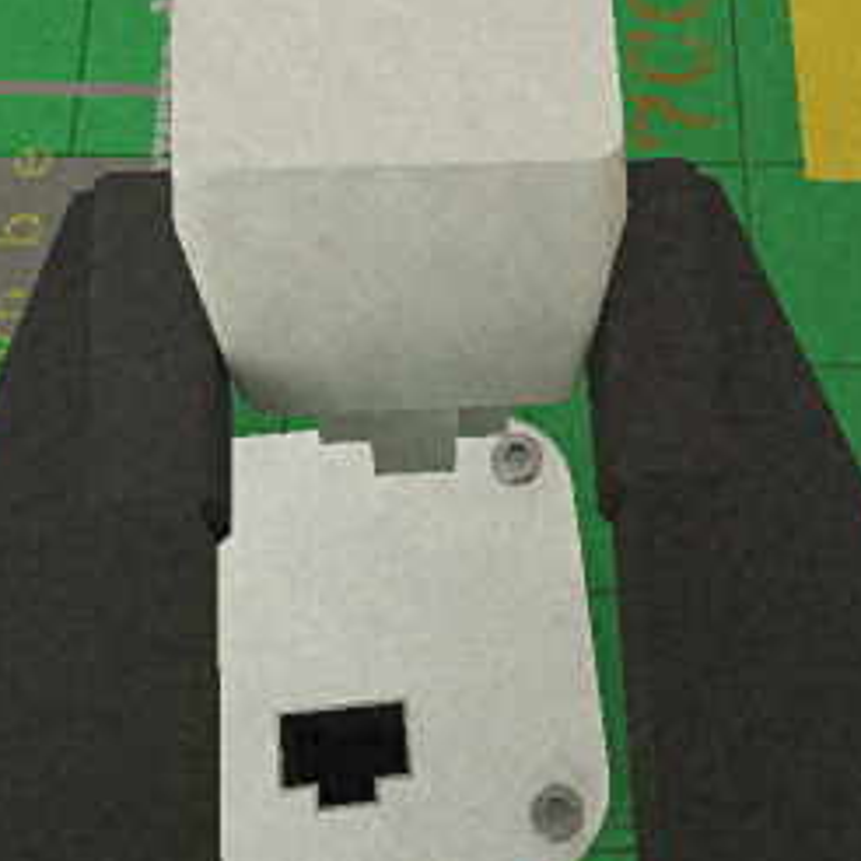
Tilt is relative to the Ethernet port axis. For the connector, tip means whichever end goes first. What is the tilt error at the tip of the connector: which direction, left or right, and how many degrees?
Left, 1.6°
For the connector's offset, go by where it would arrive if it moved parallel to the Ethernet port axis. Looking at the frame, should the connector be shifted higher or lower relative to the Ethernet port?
Lower
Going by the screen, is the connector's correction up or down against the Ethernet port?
The correction is down on the screen.
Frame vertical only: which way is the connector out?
Toward the top
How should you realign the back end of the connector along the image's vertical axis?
Tilt it up
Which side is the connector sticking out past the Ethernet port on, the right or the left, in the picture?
right
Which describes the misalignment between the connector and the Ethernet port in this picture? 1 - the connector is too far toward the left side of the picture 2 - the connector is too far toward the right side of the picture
2
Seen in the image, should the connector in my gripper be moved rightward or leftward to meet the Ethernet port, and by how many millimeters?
Leftward, 8.2 mm
